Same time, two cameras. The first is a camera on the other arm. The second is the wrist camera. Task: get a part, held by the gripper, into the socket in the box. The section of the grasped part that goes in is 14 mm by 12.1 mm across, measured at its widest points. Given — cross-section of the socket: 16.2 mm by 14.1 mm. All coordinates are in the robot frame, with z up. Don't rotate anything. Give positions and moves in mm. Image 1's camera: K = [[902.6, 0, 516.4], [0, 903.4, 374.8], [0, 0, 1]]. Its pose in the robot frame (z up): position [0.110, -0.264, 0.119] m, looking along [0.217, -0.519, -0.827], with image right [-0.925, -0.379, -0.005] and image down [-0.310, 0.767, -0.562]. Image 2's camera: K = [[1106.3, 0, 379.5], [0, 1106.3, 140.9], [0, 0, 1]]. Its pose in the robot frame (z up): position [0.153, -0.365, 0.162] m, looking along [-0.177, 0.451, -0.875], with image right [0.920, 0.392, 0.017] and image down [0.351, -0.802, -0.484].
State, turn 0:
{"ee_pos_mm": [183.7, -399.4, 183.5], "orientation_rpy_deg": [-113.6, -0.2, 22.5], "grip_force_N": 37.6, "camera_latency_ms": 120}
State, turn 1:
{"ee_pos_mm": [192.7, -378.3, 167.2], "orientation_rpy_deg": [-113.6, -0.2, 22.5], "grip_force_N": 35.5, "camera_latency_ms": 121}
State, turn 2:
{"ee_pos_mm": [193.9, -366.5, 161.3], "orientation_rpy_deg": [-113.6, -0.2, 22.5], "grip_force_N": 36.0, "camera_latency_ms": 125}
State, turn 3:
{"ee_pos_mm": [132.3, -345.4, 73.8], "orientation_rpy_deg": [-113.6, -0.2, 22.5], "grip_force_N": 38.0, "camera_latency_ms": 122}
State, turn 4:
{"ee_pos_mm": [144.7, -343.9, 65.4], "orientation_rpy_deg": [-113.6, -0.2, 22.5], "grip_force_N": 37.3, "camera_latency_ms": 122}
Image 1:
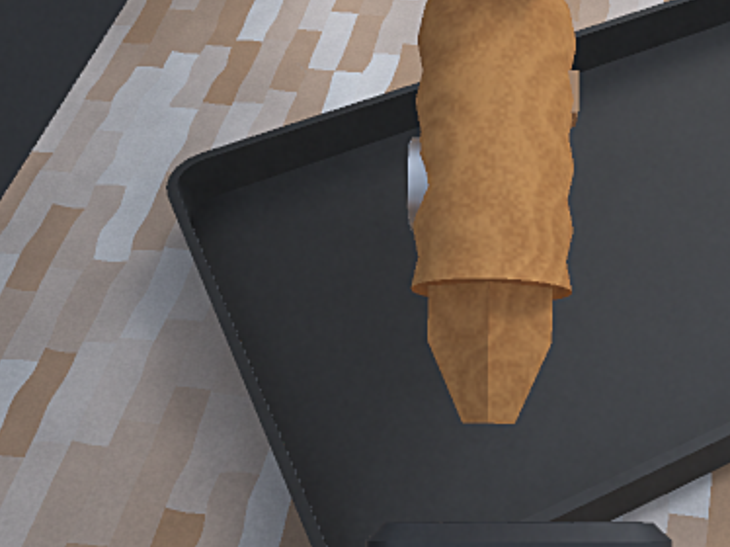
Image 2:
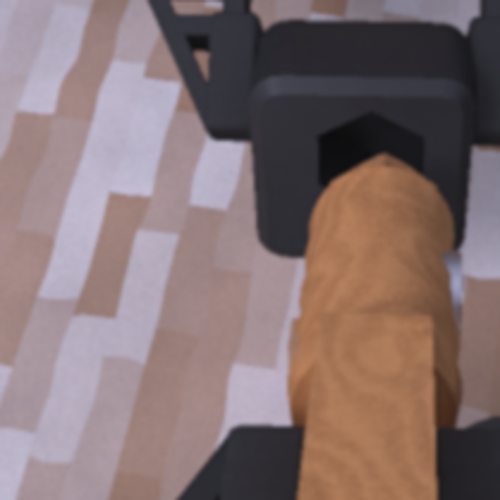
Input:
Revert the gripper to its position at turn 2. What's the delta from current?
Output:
[49.2, -22.6, 95.9]

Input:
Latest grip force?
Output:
37.3 N
